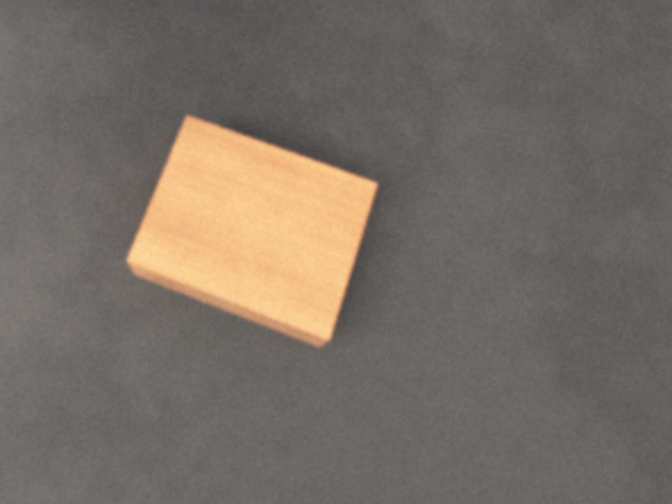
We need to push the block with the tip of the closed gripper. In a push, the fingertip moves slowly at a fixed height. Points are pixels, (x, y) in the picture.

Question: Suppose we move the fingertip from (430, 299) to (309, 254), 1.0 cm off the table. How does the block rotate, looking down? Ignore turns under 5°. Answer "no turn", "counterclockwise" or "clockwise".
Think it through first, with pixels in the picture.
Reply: In the picture, it goes mostly left.
The center of mass is at (252, 230).
The push's line passes through the center of mass.
Pushing left, through the center of mass, slides it with almost no turn.
Answer: no turn
